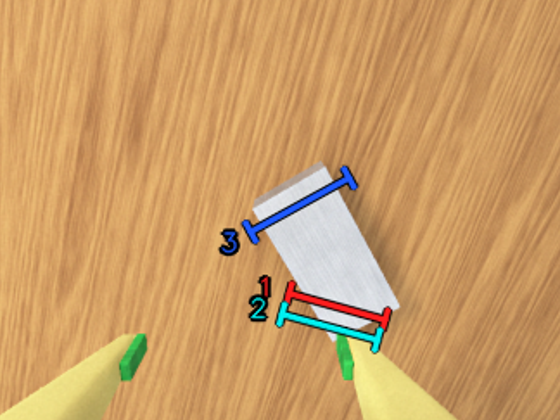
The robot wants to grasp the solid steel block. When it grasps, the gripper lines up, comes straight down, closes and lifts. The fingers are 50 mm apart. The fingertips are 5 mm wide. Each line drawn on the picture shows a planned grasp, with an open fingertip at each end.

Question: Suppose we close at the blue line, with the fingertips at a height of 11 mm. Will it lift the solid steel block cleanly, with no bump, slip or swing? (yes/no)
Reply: yes
